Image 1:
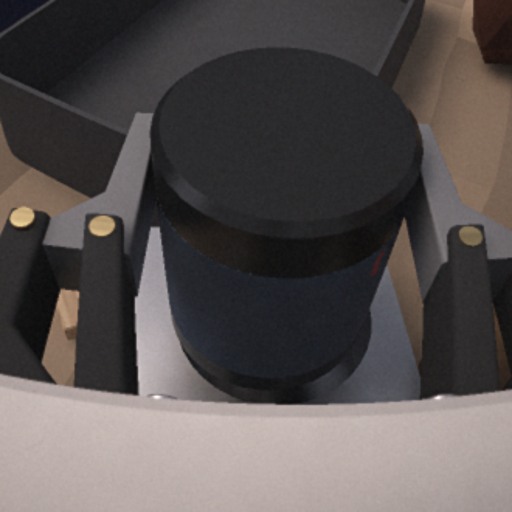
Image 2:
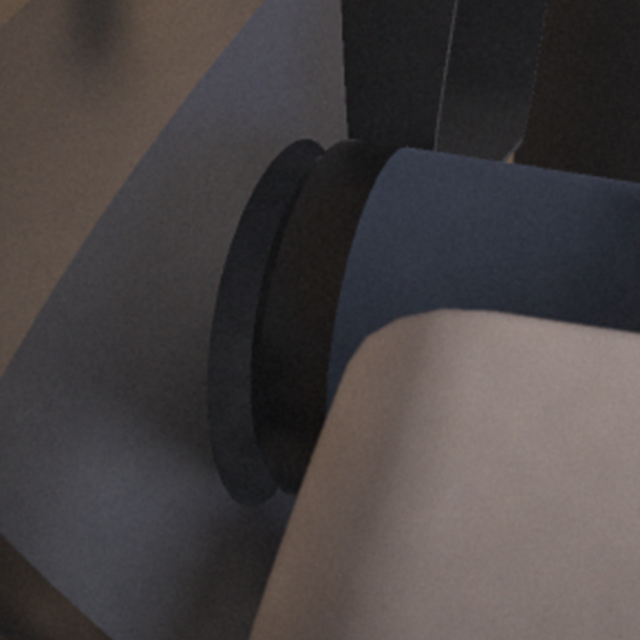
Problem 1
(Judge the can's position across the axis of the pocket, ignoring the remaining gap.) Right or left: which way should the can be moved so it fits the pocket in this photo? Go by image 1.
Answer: right
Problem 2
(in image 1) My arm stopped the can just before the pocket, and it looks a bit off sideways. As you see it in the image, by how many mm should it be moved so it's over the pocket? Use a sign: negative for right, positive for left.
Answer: -2.7 mm
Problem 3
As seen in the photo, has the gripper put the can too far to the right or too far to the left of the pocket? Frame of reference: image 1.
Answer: It has put it too far to the left.
